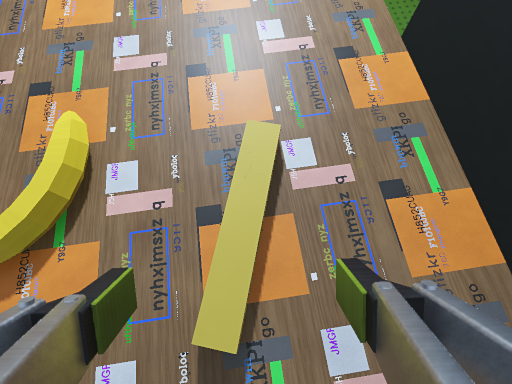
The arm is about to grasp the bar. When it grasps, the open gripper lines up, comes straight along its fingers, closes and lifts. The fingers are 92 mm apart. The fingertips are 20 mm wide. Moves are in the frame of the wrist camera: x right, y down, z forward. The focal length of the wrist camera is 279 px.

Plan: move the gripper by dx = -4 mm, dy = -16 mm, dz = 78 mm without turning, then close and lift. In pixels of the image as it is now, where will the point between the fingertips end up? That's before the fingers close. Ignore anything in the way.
(237, 227)

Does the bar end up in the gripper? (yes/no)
no

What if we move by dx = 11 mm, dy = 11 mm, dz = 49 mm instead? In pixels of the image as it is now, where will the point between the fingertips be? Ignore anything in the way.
(258, 275)

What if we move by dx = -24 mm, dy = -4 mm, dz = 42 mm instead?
(201, 254)
